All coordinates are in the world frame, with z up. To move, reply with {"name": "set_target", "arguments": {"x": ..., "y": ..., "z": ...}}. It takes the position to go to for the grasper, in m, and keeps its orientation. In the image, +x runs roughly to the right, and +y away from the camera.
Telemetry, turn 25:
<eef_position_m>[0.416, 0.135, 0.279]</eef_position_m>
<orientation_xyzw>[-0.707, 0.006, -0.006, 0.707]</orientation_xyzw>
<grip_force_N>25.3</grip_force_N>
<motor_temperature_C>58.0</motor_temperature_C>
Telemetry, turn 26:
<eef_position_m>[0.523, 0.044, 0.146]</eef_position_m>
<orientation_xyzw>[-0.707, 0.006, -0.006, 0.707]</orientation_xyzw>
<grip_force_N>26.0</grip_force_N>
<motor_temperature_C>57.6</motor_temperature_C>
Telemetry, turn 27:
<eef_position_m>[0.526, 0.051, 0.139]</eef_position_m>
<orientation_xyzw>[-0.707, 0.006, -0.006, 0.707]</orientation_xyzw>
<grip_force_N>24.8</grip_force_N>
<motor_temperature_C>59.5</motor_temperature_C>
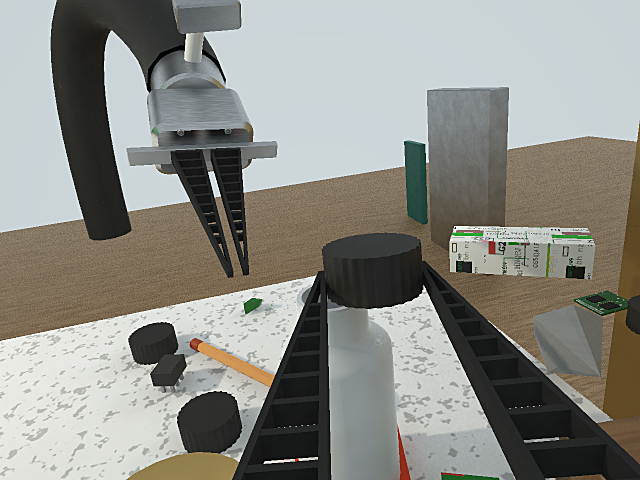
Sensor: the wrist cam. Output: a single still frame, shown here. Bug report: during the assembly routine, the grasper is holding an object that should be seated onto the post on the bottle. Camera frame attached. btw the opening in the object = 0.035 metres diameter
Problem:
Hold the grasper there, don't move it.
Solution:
{"name": "set_target", "arguments": {"x": 0.526, "y": 0.051, "z": 0.139}}

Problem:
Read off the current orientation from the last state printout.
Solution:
[-0.707, 0.006, -0.006, 0.707]
